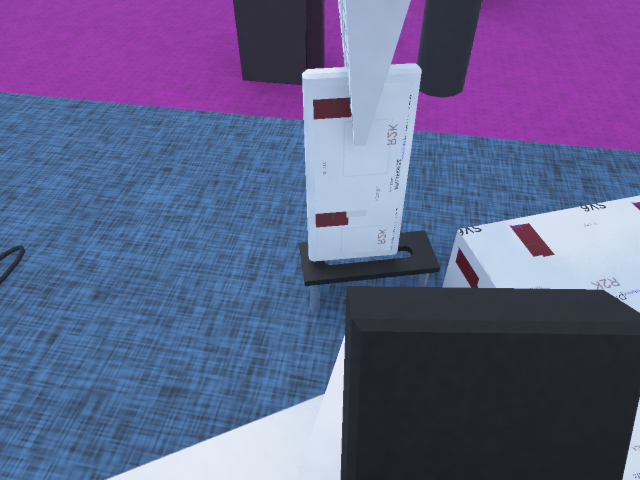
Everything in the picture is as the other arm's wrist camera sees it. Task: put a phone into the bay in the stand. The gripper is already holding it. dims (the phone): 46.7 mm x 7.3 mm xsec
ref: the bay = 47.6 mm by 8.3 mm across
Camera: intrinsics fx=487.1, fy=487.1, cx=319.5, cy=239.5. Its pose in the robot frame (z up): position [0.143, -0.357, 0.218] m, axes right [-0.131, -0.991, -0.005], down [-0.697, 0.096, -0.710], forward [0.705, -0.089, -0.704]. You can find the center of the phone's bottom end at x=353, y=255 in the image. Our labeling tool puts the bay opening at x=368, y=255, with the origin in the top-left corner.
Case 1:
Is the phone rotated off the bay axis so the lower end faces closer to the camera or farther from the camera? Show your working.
If it were straight, the phone would be seen about 44° from end-on
It's seen about 46° from end-on
Its back end leans 46 - 44 = 2° farther from the camera, so its lower end points closer to the camera
Answer: closer
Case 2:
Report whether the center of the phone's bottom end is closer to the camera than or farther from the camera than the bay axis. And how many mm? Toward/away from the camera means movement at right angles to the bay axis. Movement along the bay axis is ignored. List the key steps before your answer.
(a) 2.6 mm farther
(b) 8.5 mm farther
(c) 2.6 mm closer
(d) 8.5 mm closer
Lower end at x=353, y=255, bay at x=368, y=255
Gap along the axis ≈ 2.1 mm
Pushed straight in, it lands at x=352, y=257
Its miss has a component of 3.6 px closer to the camera
Scale that way ≈ 1.37 px/mm
Offset = 3.6 / 1.37 = 2.6 mm
Answer: c
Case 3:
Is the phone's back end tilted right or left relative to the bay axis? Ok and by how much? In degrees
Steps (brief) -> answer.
Lower end at x=353, y=255
50 mm back along its center line: x=356, y=176
If it were straight, that would be at x=357, y=179
The difference has a component of 1.1 px left
At about 2.21 px/mm, that's 1.1 / 2.21 = 0.5 mm
Its back end leans asin(0.5 / 50) = 1° that way, so its lower end points right
Answer: left, 1°
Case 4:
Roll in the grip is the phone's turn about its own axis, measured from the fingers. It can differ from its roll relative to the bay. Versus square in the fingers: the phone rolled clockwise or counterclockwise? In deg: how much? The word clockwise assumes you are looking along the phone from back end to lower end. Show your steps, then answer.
Across its lower end, its midline runs from x=311, y=258 to x=393, y=251
Square in the fingers, that would run from x=311, y=256 to x=394, y=253
So it's rolled about 3° counterclockwise
Answer: counterclockwise, 3°
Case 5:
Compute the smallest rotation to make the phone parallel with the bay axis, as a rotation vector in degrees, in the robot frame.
[0, -2, 0]
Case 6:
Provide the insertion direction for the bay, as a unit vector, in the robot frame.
[0.00, 0.00, -1.00]
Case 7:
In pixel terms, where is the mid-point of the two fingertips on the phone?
x=357, y=133
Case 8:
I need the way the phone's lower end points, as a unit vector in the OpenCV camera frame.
[0.01, 0.74, 0.67]
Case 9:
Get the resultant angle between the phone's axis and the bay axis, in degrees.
2°
